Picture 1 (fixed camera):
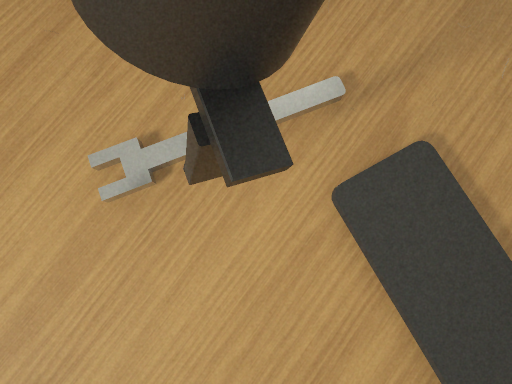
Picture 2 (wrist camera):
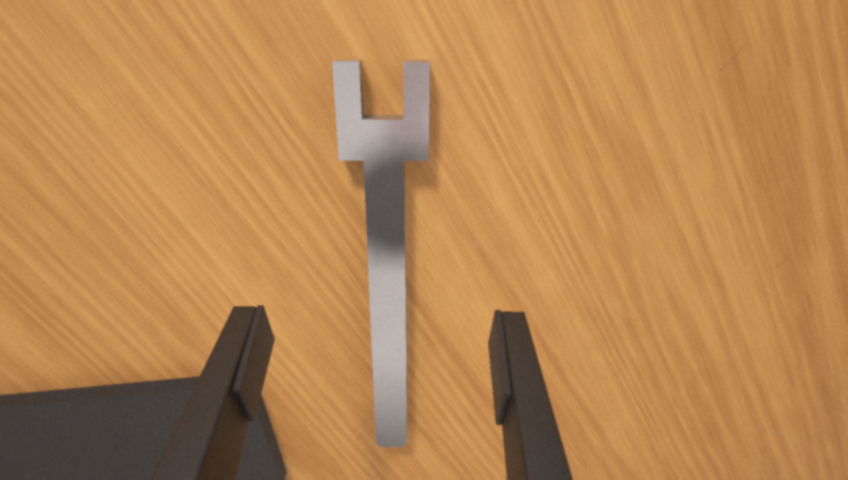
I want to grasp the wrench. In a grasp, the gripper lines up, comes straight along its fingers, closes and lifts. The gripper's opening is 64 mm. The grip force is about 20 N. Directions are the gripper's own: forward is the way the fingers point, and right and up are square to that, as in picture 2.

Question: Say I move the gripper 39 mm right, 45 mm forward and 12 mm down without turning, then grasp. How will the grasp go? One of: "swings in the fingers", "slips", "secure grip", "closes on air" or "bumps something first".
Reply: bumps something first

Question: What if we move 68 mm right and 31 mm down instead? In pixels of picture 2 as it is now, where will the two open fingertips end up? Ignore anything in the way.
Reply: [492, 379] and [682, 382]

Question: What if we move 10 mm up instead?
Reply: [263, 300] and [495, 305]

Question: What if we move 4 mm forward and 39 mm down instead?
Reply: [294, 376] and [476, 379]
